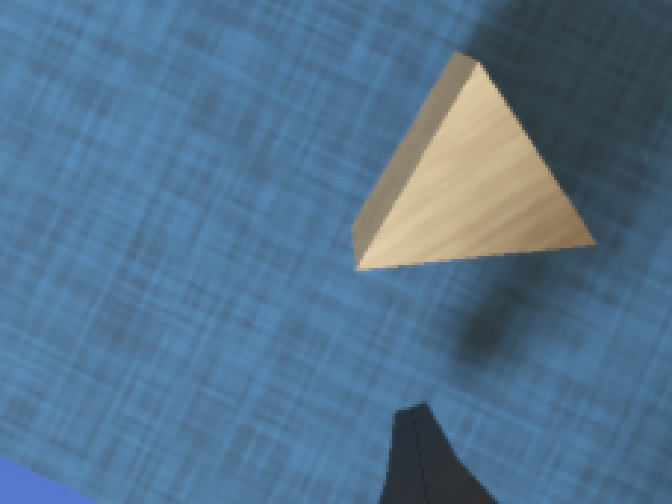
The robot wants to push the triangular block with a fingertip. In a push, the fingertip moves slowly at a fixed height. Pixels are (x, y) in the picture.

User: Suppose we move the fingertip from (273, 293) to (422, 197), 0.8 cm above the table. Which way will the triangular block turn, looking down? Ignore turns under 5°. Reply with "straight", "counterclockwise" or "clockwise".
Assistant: straight
